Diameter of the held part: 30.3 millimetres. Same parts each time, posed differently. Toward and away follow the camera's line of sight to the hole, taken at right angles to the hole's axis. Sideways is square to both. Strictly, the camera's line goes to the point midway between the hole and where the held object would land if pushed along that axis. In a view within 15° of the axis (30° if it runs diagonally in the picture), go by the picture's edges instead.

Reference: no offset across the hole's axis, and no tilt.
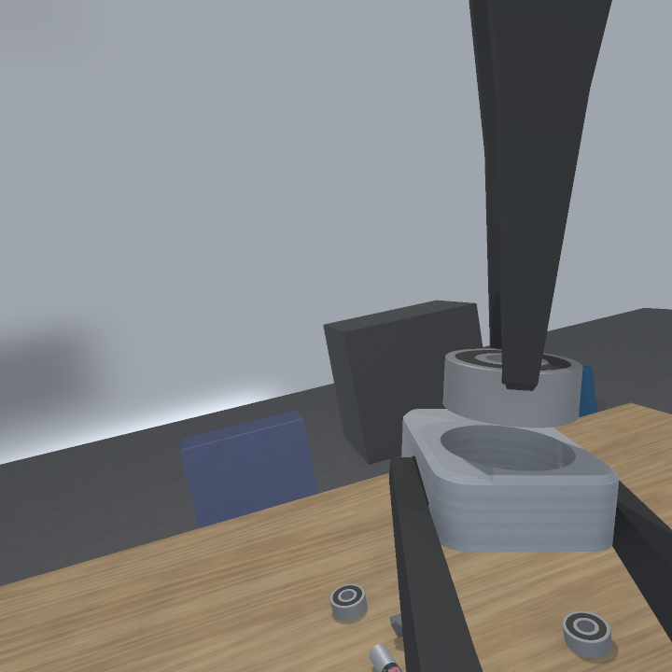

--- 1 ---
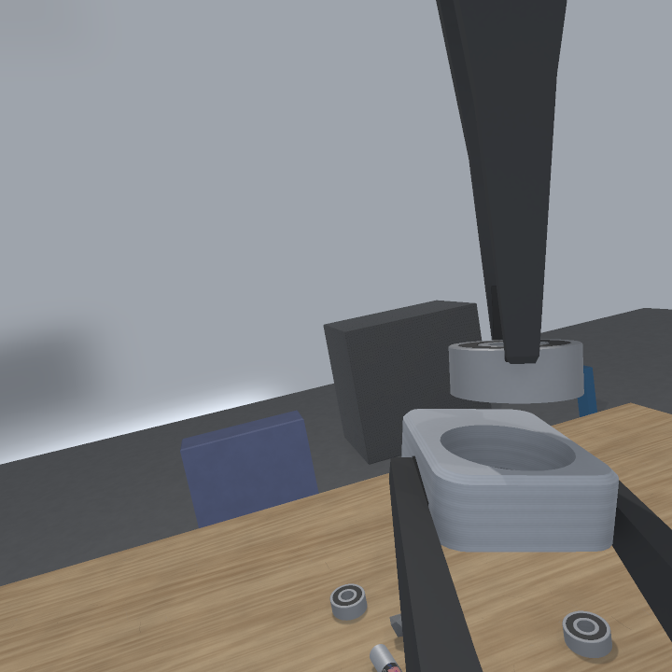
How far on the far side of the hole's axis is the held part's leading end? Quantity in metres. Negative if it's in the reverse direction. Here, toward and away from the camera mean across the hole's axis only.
0.0034
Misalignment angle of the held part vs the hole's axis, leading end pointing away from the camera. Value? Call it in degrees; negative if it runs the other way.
-4
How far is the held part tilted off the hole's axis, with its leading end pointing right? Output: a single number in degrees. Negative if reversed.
6
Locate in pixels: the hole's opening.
[505, 445]
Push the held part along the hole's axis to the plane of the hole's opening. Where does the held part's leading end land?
[510, 441]
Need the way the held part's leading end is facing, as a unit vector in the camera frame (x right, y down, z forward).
[0.05, 1.00, 0.05]

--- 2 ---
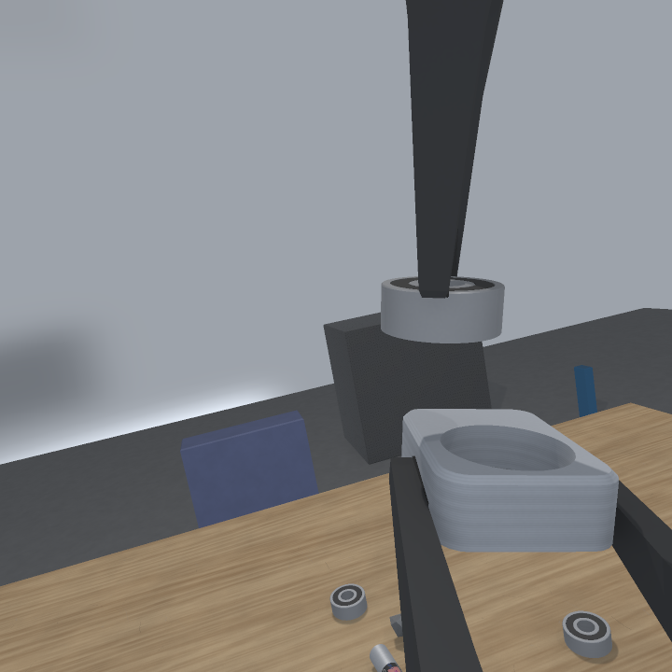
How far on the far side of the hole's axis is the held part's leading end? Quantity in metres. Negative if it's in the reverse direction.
0.0080
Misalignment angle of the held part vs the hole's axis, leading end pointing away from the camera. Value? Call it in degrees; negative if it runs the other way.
6
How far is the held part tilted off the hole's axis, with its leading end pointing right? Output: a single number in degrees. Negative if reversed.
0
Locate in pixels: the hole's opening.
[505, 445]
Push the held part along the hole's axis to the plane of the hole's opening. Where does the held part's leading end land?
[435, 427]
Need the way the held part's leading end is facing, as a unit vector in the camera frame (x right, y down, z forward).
[0.01, 0.97, 0.24]

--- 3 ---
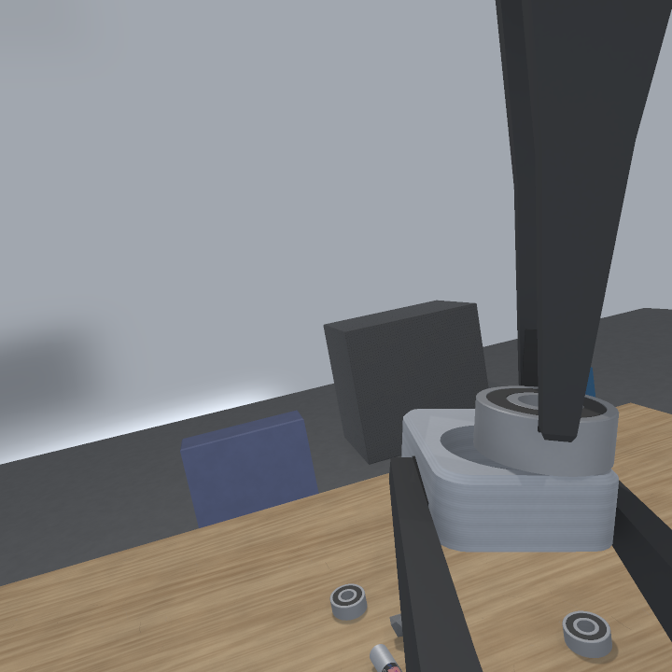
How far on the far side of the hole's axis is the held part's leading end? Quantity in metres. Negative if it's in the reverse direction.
-0.0003
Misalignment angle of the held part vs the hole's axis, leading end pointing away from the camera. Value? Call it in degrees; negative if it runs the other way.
0
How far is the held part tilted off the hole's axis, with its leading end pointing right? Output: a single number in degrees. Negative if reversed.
0
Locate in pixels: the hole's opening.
[505, 445]
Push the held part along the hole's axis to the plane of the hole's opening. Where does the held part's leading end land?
[540, 450]
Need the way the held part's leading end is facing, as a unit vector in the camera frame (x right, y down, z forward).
[-0.02, 0.99, 0.14]
